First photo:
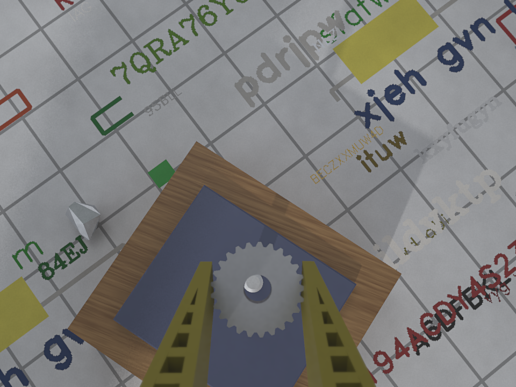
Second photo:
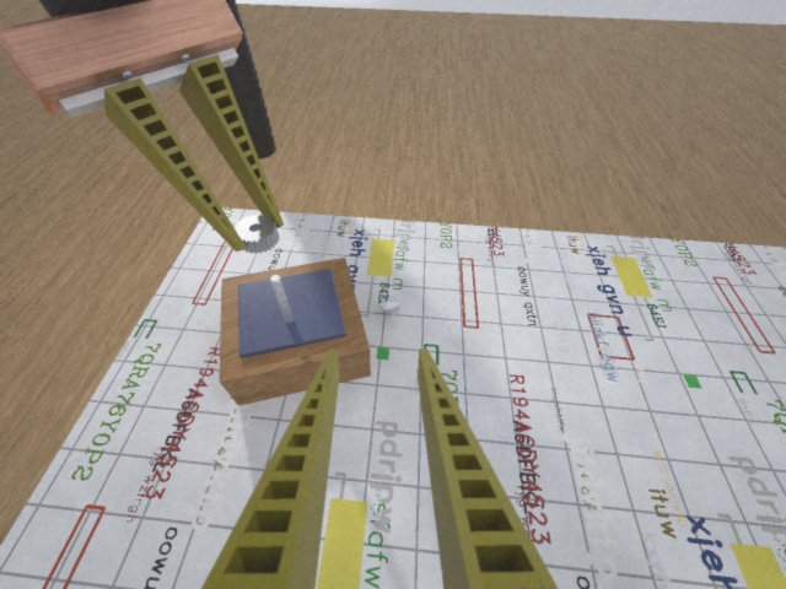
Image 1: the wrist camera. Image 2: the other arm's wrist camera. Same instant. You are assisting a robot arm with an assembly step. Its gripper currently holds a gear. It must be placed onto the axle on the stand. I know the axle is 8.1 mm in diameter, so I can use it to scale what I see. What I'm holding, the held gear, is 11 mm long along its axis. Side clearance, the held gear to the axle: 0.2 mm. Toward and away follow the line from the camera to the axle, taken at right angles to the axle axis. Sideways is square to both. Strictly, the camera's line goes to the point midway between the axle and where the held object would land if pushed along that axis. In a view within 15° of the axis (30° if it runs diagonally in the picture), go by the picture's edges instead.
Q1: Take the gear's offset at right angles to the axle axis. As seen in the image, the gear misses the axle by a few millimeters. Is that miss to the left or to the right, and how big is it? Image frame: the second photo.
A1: To the left, 1.7 mm
